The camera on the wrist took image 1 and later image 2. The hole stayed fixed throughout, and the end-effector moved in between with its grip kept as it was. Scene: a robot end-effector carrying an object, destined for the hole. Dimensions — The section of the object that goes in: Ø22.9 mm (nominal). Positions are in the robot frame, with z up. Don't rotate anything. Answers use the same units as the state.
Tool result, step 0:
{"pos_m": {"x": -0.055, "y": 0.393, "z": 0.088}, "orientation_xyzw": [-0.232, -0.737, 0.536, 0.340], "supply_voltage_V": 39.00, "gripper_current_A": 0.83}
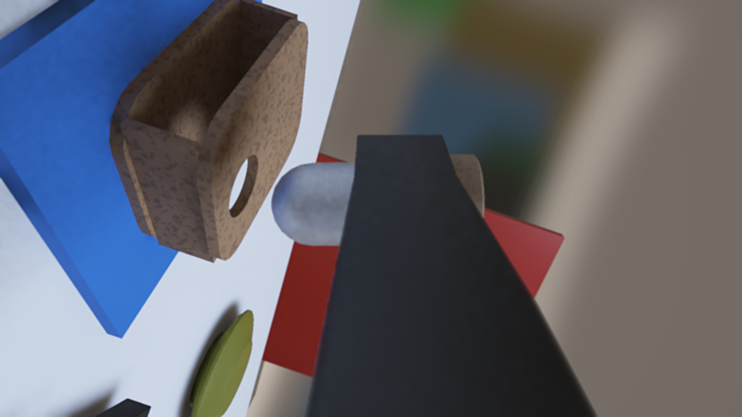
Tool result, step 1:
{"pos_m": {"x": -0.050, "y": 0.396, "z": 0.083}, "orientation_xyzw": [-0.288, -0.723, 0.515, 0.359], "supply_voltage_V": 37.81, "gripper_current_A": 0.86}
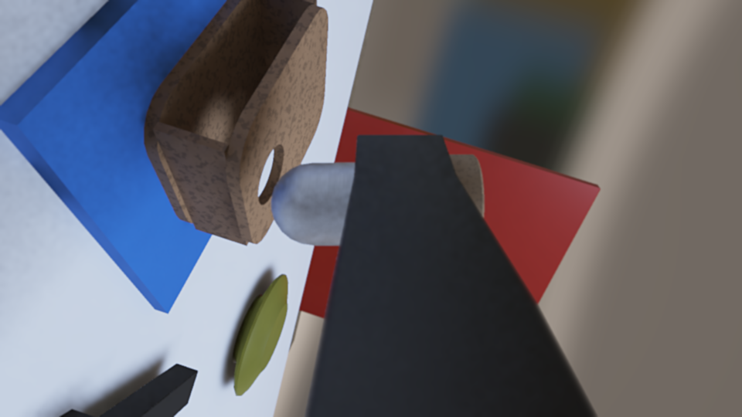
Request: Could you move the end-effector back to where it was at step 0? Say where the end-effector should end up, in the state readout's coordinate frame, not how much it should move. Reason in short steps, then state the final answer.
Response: Now at {"x": -0.050, "y": 0.396, "z": 0.083}
Move by {"x": -0.005, "y": -0.003, "z": 0.005}
x: -0.050 - 0.005 = -0.055
y: 0.396 - 0.003 = 0.393
z: 0.083 + 0.005 = 0.088
Final answer: {"x": -0.055, "y": 0.393, "z": 0.088}
